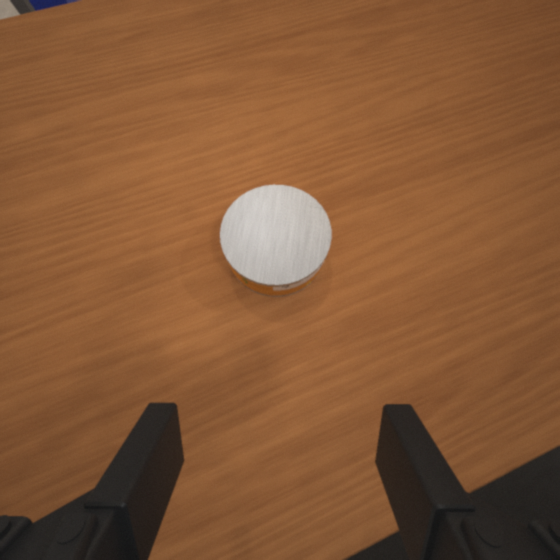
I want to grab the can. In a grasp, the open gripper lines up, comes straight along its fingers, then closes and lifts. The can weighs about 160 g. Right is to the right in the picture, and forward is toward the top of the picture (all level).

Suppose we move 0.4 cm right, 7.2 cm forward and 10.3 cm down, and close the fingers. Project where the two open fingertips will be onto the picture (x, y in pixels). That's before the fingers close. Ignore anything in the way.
(242, 299) and (327, 299)

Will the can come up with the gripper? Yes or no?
No
